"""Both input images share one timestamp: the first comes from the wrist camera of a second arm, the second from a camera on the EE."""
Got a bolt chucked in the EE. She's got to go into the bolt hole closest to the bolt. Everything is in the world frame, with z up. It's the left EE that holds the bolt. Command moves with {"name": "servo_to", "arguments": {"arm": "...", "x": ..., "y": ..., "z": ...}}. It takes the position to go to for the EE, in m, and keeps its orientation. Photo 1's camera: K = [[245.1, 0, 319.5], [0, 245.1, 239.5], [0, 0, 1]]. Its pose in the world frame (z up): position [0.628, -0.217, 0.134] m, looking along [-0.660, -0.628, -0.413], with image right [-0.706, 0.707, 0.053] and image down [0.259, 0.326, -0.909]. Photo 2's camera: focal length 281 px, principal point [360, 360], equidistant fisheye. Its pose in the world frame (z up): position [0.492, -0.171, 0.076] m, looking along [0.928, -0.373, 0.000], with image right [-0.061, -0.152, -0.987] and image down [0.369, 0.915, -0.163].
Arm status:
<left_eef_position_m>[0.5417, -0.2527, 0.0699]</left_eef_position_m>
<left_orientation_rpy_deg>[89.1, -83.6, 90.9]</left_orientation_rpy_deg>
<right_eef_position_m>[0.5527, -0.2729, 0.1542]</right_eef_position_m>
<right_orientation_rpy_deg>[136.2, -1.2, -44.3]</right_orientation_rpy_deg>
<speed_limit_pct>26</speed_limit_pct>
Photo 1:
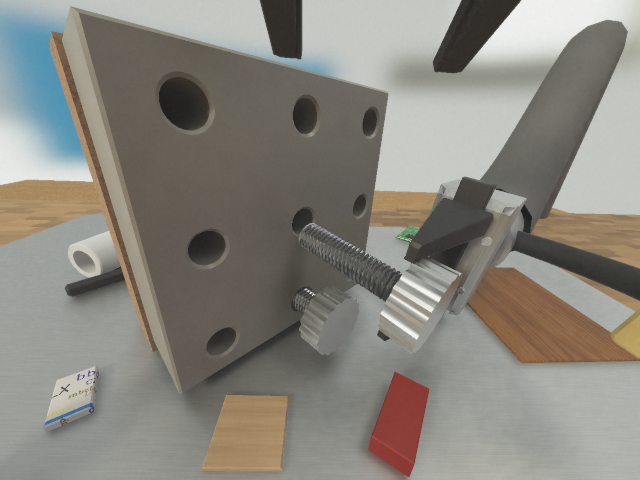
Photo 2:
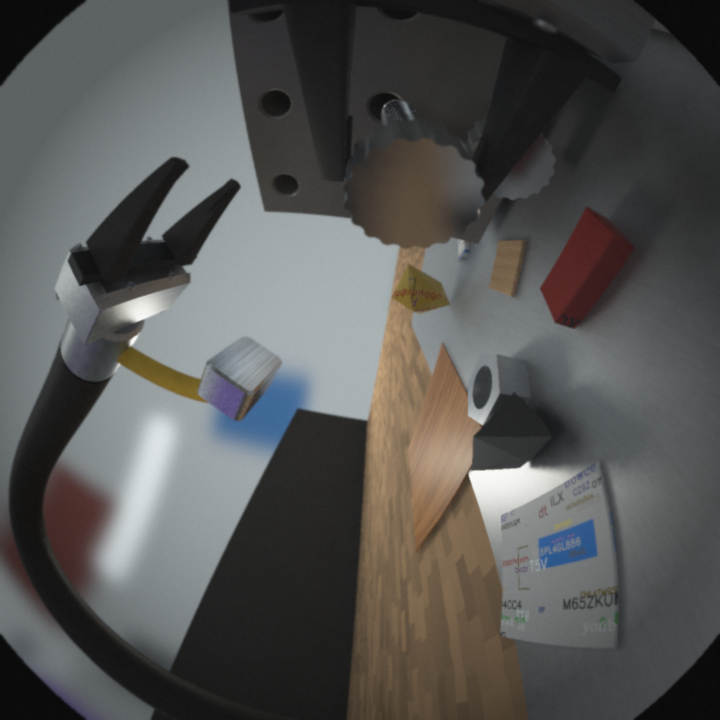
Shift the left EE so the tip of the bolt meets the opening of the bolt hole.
{"name": "servo_to", "arguments": {"arm": "left", "x": 0.5411, "y": -0.2570, "z": 0.0762}}
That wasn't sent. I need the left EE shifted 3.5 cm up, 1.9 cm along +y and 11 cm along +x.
{"name": "servo_to", "arguments": {"arm": "left", "x": 0.6517, "y": -0.2337, "z": 0.1049}}
